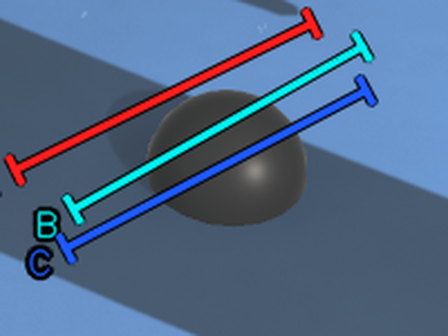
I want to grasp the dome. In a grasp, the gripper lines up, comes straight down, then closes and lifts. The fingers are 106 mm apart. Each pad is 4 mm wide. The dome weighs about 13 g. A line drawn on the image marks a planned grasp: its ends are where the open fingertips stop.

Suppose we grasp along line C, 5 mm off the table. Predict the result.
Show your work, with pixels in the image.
Open fingertips: [65, 248] and [366, 90]
Way in: clear.
The fingers overlap it by 17 mm from their tips.
Width at the pads: 42 mm
Once gripped, the pads press on it about 15° from head-on.
Weight: about 13 g
Center of mass: [228, 147], 2 mm horizontally from the middle of where it's gripped
The pads can hold that.
Answer: It's held firmly, and lifts cleanly.
